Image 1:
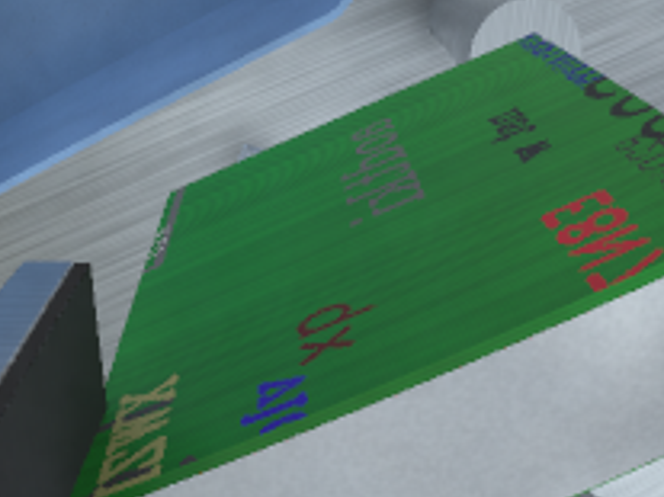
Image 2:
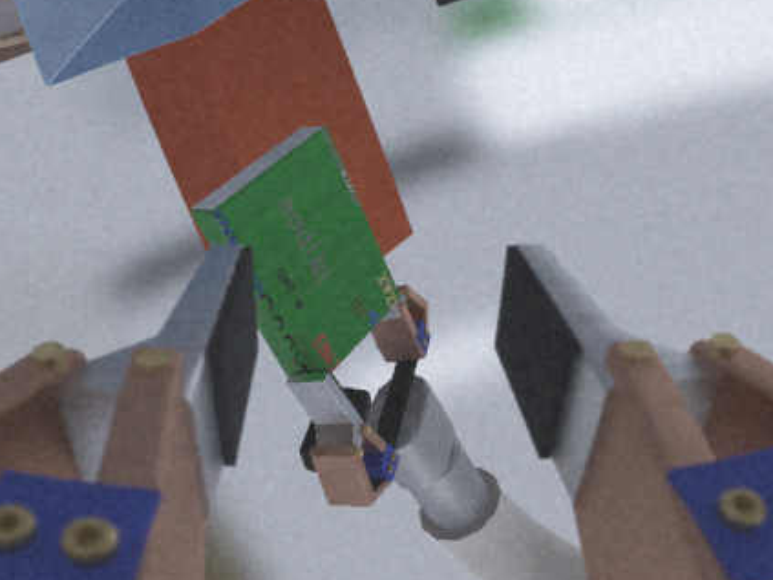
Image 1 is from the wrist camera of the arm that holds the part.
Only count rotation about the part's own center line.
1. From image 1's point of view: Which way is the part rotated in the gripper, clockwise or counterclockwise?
Counterclockwise
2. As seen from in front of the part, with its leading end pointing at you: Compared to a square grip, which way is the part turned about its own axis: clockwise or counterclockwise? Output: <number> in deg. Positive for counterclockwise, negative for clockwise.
-23.3
